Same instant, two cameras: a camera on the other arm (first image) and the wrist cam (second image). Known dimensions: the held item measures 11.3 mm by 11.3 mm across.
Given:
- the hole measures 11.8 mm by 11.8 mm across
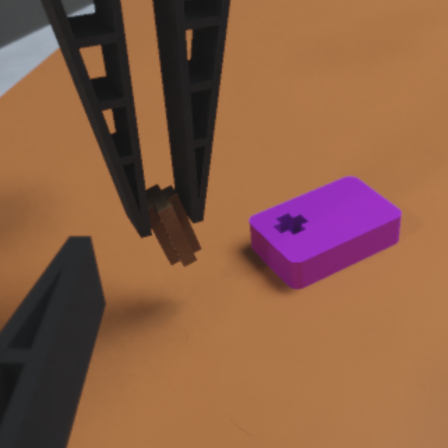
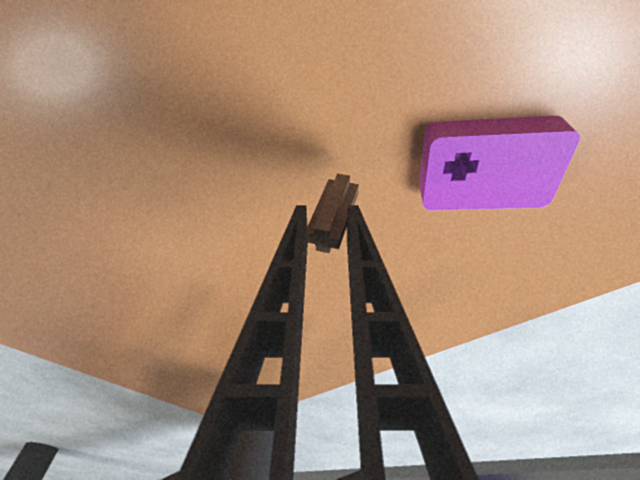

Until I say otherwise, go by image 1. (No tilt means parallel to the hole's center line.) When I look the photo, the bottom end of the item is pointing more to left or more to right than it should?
right
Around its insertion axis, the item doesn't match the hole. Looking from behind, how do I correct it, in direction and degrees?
Counter-clockwise by 5°
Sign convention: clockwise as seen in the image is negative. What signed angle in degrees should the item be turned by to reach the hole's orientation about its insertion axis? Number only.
5
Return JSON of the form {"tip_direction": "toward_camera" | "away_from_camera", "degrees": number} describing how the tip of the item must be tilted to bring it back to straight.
{"tip_direction": "toward_camera", "degrees": 11}
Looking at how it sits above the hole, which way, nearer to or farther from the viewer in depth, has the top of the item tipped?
Toward the viewer
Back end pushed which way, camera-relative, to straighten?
Away from the camera.
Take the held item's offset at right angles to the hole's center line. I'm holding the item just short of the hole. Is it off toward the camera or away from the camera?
It's off toward the camera.
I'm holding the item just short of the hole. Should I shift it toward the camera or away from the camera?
I should shift it away from the camera.
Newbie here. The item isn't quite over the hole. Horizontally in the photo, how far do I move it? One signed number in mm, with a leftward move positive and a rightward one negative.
-38 mm
